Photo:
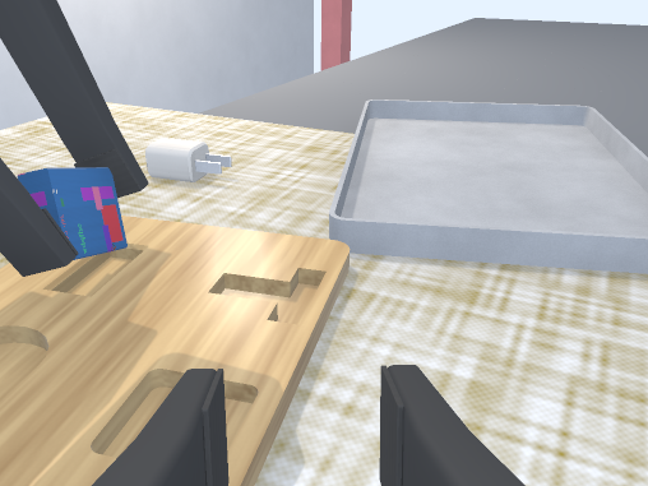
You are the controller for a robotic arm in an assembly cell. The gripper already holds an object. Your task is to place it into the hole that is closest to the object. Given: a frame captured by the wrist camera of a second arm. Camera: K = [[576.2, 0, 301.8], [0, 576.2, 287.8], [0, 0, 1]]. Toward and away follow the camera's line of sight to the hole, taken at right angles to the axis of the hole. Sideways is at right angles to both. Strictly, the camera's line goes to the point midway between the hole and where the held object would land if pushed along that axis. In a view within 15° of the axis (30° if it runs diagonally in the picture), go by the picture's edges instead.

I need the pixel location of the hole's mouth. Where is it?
(99, 266)

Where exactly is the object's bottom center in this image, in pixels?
(86, 256)

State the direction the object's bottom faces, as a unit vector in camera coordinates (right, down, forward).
[0.16, 0.97, 0.16]

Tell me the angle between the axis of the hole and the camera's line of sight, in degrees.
63

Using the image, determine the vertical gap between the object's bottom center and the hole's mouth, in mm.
8

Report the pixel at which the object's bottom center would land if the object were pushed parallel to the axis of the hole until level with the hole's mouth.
(90, 274)

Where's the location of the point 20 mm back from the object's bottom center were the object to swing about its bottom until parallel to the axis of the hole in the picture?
(75, 207)

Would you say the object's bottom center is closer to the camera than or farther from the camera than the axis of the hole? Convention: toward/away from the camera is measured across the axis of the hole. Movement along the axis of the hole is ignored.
Closer

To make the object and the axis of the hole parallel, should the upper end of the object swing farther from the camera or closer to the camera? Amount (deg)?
23° closer

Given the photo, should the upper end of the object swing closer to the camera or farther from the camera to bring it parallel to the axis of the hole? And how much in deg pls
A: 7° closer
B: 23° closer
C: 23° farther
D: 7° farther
B

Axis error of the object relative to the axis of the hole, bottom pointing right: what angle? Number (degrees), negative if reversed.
0

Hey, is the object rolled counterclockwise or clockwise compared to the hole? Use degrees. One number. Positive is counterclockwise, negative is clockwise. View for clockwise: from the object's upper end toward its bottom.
0

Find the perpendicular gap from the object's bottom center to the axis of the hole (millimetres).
7
